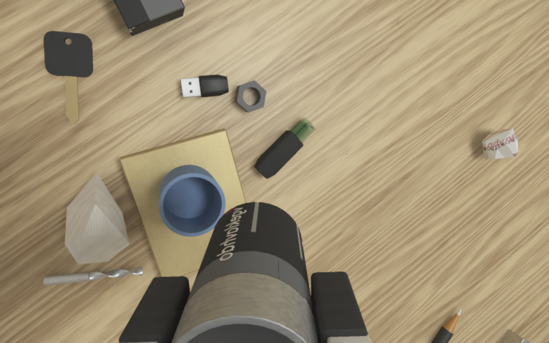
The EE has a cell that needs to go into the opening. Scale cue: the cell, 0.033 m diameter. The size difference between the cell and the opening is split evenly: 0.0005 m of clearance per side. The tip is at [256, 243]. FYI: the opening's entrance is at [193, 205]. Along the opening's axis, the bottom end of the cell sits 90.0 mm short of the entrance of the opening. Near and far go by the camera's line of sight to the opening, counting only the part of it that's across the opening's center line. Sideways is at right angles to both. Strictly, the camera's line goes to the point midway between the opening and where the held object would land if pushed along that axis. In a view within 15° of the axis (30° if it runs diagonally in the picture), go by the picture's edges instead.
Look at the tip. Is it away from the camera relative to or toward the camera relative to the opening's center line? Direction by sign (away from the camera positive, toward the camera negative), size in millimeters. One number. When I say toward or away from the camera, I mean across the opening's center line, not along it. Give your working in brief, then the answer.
Tip at [256, 243], opening at [193, 205]
Gap along the axis ≈ 90.0 mm
Pushed straight in, it lands at [219, 190]
Its miss has a component of 1.2 px toward the camera
Scale that way ≈ 1.63 px/mm
Offset = 1.2 / 1.63 = 0.7 mm
Final answer: -0.7

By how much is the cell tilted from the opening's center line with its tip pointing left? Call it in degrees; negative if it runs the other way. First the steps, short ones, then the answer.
Tip at [256, 243]
30 mm back along its center line: [251, 293]
If it were straight, that would be at [282, 280]
The difference has a component of 33.4 px left
At about 3.55 px/mm, that's 33.4 / 3.55 = 9.4 mm
Its back end leans asin(9.4 / 30) = 18° that way, so its tip points right
Final answer: -18
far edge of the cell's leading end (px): [274, 280]
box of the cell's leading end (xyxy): [211, 201, 301, 283]
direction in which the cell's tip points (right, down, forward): [0.00, -0.28, 0.96]
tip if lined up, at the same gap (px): [213, 269]
